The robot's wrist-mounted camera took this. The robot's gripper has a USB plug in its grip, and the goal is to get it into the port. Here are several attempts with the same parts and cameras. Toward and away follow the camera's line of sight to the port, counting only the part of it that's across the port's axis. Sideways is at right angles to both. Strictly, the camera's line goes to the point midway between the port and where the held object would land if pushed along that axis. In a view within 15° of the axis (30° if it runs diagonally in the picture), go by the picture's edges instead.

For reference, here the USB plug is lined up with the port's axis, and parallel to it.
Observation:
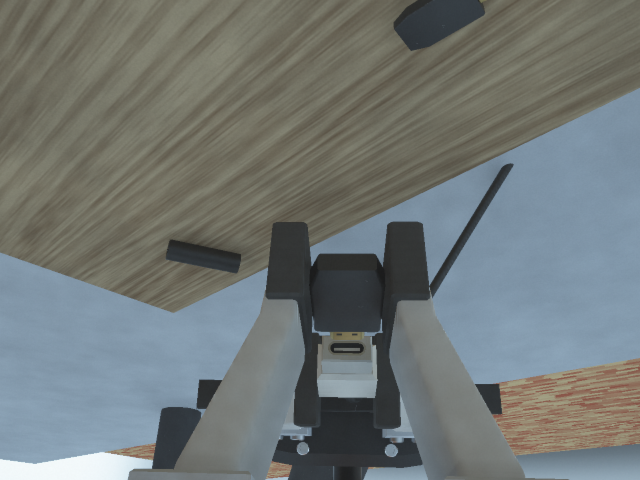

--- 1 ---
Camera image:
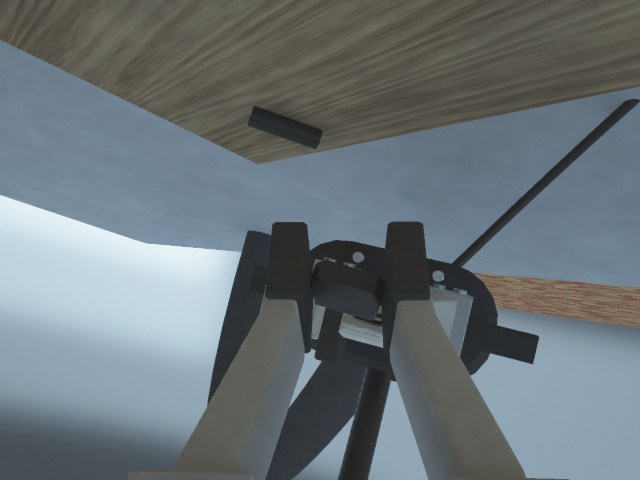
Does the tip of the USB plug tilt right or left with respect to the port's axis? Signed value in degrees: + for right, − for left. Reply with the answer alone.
-6
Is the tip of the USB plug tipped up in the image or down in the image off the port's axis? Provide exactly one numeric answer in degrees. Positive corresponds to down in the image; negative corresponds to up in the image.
1
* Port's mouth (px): (369, 316)
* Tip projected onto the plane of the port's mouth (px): (348, 312)
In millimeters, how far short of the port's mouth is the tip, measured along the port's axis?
Hard to tell from nearly end-on: roughly 0 to 9 mm. A look from the side would settle it.

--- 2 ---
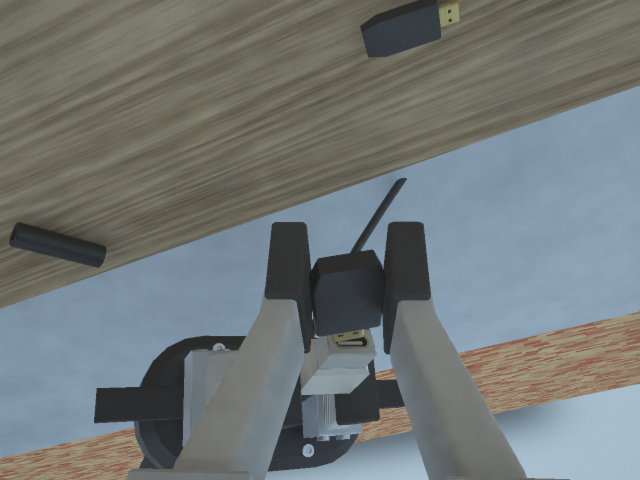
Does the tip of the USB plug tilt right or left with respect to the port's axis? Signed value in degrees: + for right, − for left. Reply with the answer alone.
15
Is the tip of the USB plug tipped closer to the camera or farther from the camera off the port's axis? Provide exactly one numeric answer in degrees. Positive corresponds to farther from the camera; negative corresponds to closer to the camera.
16
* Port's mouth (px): (351, 341)
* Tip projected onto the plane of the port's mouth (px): (341, 341)
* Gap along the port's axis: 4 mm

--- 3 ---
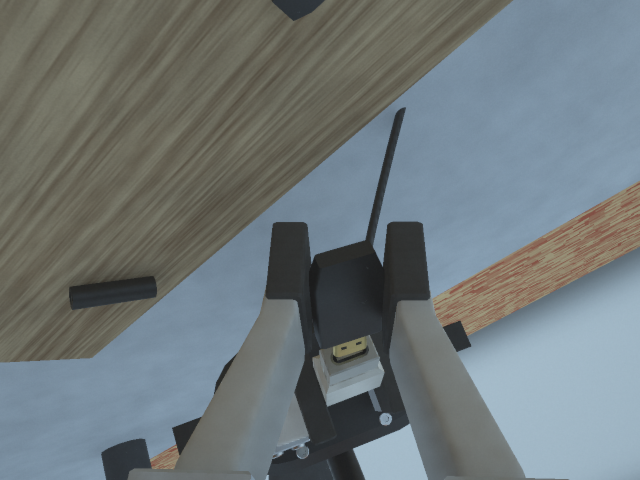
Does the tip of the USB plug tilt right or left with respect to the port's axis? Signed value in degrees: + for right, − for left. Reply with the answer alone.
6
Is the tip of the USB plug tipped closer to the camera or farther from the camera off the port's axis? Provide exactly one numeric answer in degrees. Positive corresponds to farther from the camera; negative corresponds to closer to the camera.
-14
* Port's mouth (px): (349, 353)
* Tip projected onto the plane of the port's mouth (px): (349, 353)
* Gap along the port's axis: 3 mm

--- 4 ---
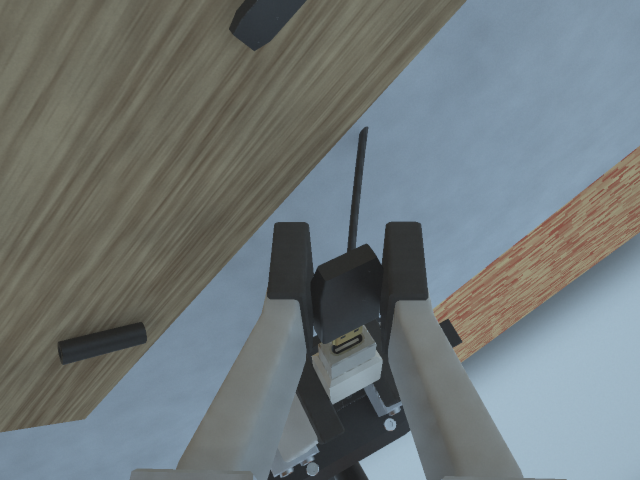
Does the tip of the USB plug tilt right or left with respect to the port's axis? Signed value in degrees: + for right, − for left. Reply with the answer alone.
0
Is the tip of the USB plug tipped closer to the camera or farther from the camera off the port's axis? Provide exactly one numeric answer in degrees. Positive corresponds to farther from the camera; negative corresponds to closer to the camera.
0
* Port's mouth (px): (347, 343)
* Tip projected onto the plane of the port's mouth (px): (346, 343)
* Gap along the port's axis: 5 mm

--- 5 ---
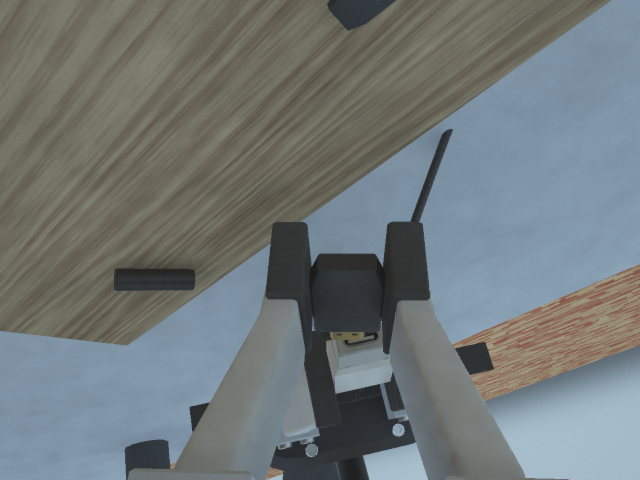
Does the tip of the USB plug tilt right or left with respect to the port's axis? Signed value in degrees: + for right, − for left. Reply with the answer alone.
1
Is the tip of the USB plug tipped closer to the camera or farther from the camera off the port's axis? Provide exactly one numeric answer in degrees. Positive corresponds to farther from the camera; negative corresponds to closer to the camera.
-1
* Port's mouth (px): (361, 338)
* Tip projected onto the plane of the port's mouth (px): (346, 340)
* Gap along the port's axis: 3 mm

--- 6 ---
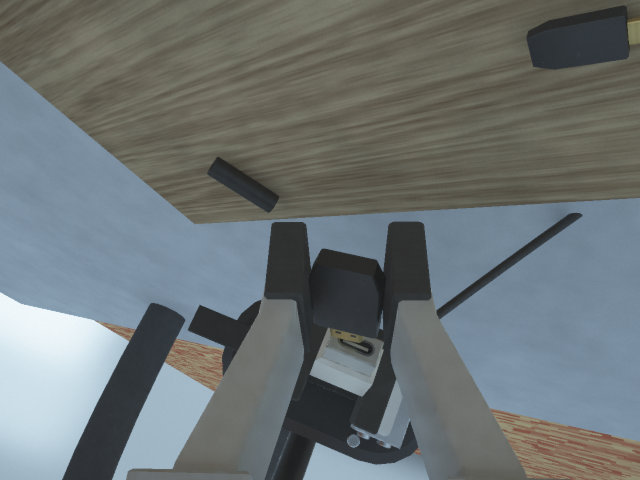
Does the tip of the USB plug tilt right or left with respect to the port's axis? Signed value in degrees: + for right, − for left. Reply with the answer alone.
11
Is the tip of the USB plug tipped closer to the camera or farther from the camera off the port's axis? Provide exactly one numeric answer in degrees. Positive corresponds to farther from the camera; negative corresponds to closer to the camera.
-1
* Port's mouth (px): (356, 344)
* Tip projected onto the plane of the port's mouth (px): (345, 339)
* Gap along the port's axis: 3 mm

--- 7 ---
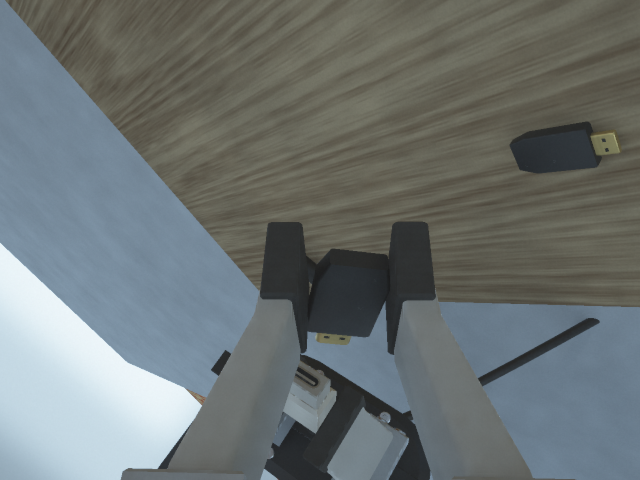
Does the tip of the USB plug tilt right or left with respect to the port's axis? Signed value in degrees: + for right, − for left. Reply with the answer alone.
-7
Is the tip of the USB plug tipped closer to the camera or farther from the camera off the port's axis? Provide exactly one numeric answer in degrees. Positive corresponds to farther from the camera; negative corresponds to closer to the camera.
1
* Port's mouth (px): (305, 376)
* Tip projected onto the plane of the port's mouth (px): (329, 390)
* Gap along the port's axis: 29 mm
